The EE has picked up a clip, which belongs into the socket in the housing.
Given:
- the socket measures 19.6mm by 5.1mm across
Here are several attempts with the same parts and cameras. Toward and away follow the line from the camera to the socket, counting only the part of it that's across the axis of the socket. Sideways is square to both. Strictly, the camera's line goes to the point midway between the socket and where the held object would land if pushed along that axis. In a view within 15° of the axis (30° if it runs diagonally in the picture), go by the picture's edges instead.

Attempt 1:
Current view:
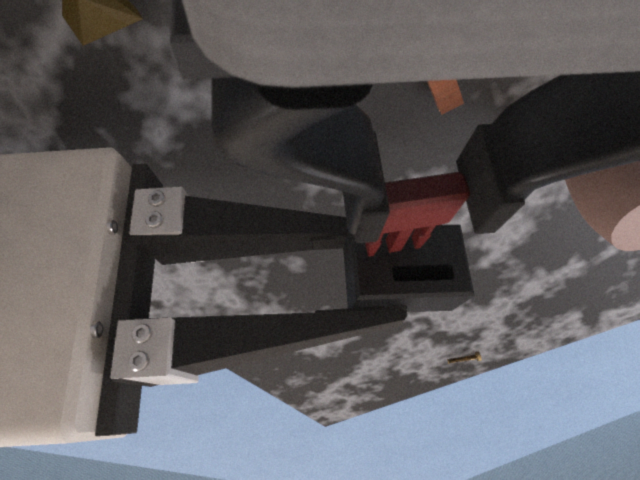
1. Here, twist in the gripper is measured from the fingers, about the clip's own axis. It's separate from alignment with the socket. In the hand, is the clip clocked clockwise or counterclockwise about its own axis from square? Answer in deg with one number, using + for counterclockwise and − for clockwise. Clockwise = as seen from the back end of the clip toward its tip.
5
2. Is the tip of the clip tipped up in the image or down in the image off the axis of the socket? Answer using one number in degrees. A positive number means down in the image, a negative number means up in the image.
0
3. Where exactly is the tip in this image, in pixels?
[392, 245]
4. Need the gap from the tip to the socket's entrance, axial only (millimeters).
3.3

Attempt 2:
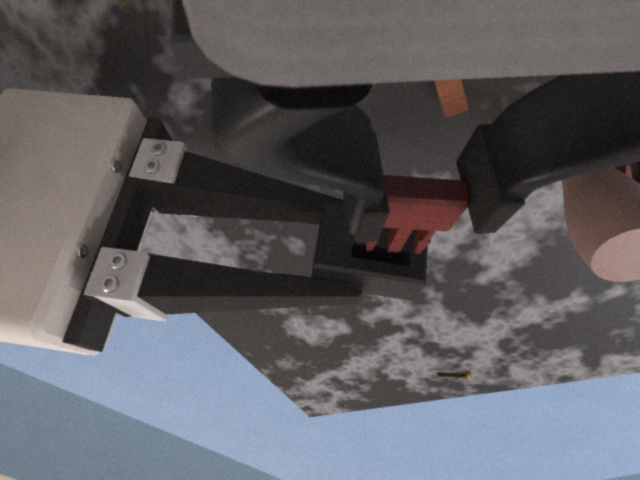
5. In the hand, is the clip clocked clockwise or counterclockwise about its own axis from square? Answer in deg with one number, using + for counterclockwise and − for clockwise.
-9
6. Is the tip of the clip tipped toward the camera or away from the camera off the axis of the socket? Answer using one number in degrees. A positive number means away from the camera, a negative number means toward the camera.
0
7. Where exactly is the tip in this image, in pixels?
[393, 245]
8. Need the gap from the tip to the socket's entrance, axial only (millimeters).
8.1

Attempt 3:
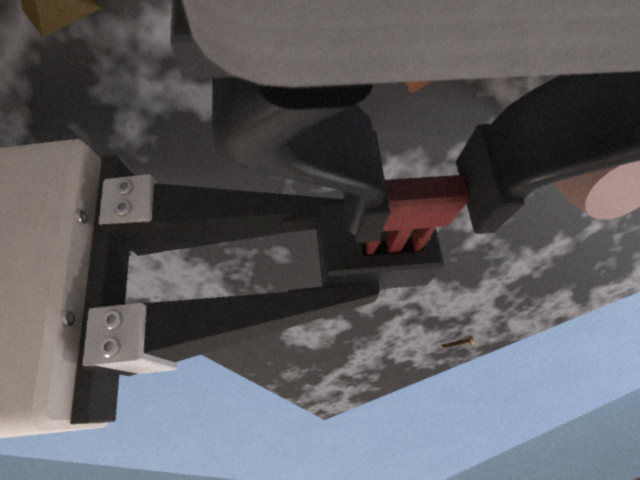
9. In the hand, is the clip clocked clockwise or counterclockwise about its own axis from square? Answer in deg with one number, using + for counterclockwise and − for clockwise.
0
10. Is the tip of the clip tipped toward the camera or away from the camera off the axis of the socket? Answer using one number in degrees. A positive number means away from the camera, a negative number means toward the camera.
0
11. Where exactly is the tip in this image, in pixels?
[392, 245]
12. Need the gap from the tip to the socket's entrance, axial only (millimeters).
0.6

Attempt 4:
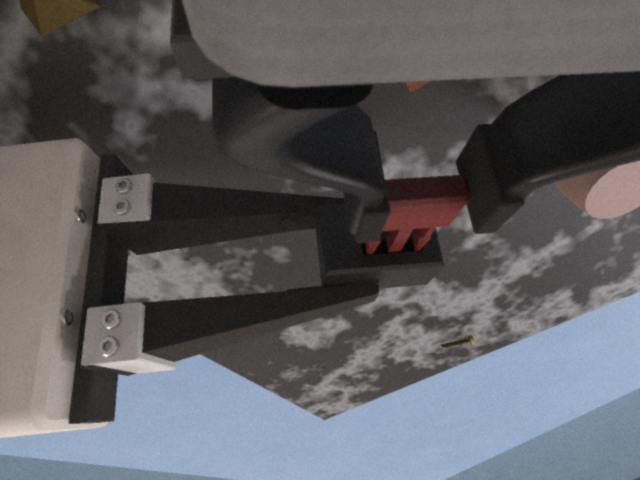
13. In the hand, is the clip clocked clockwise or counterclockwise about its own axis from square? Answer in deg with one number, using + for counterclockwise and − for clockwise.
0
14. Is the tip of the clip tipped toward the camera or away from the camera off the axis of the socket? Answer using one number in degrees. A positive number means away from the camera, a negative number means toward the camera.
0
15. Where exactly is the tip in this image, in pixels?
[392, 245]
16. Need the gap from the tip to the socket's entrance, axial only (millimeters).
0.2

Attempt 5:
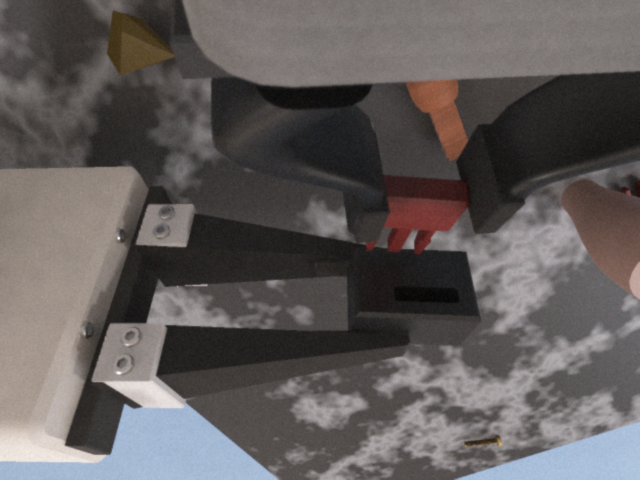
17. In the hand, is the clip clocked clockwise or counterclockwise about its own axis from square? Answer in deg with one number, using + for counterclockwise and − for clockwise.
-9
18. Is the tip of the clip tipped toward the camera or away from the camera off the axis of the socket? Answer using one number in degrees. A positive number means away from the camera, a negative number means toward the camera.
11
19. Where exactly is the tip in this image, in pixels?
[393, 245]
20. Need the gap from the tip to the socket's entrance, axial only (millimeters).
4.2
